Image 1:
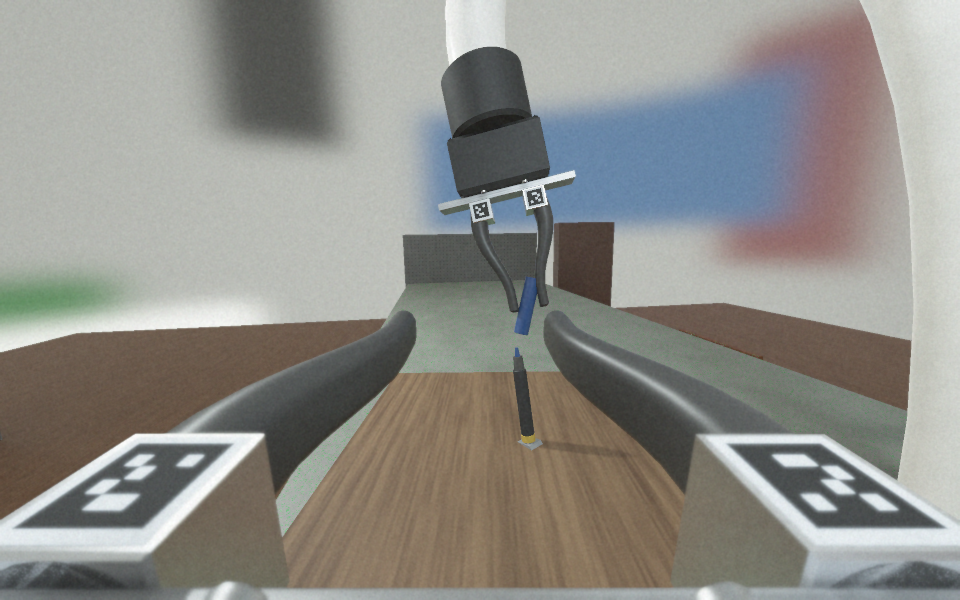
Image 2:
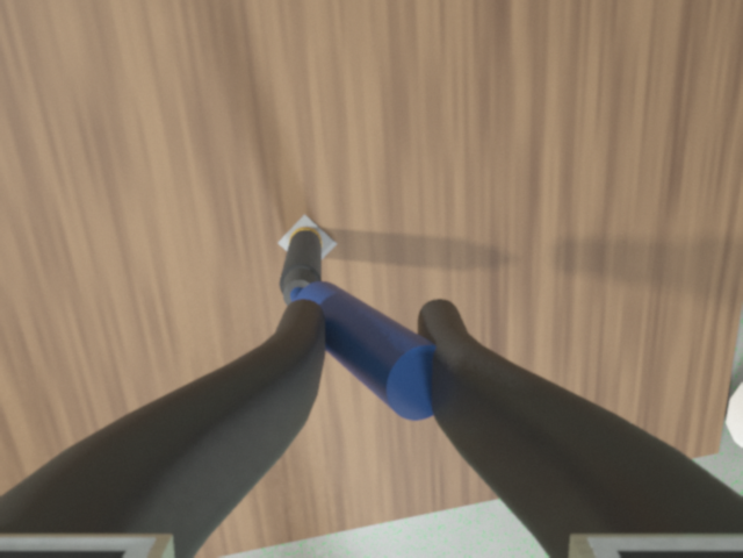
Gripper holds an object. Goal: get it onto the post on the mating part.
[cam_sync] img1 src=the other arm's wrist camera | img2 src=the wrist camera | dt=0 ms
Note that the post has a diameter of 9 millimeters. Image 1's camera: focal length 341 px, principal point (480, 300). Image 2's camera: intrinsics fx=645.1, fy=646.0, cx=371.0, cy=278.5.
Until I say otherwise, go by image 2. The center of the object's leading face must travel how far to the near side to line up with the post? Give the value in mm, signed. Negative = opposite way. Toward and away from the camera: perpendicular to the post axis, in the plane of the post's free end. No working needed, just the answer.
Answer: -2.6

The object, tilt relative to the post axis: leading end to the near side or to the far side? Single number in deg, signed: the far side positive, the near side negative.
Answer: +3

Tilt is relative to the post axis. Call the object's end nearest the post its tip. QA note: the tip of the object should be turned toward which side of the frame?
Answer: Right

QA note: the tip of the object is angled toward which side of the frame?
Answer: Left

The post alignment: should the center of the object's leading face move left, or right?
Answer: left

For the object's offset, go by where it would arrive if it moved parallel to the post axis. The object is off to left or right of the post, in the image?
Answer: Right
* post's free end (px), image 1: (516, 347)
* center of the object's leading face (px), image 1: (520, 333)
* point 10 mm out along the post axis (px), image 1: (514, 336)
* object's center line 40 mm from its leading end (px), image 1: (530, 287)
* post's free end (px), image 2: (298, 303)
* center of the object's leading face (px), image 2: (319, 307)
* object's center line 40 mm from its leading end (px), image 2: (398, 365)
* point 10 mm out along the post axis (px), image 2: (296, 315)
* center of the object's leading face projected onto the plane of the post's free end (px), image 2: (319, 294)
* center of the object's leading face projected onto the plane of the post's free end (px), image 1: (522, 346)

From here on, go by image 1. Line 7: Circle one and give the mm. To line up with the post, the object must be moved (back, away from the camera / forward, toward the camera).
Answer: Forward, toward the camera, 2.0 mm

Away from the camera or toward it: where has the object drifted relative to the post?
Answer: Away from it
